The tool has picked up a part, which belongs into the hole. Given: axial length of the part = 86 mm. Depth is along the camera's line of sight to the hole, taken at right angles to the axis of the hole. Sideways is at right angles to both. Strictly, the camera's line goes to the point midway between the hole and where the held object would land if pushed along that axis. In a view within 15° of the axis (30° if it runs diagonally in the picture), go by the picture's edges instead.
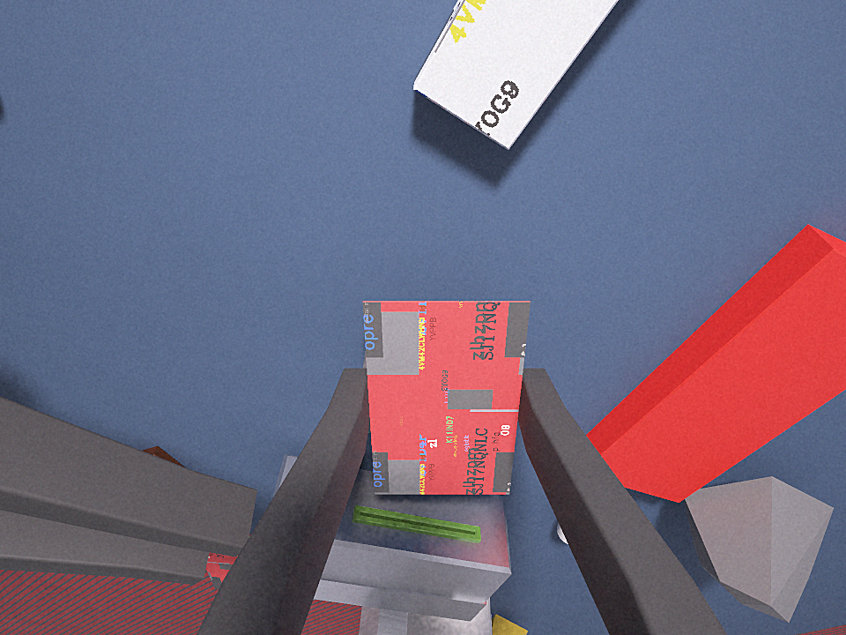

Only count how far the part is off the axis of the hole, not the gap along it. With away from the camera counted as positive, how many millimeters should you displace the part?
5 mm
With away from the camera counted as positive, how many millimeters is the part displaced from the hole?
-5 mm
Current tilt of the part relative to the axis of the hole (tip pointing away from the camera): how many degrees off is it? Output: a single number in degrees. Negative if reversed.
-5
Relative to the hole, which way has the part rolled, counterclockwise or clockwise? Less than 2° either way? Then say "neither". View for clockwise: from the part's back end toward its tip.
neither
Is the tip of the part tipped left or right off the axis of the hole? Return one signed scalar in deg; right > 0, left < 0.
20
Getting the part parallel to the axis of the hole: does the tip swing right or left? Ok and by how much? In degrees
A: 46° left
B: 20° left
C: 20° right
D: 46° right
B
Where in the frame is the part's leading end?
(442, 493)
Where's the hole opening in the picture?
(418, 522)
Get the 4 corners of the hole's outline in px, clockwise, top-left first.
(362, 511), (473, 530), (473, 533), (362, 514)
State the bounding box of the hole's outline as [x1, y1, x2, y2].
[362, 511, 473, 533]
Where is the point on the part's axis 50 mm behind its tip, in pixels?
(444, 392)
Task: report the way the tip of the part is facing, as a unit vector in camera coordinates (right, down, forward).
[0.00, 0.88, 0.47]
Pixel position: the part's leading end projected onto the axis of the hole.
(442, 481)
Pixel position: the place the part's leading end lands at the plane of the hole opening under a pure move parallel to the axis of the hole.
(418, 534)
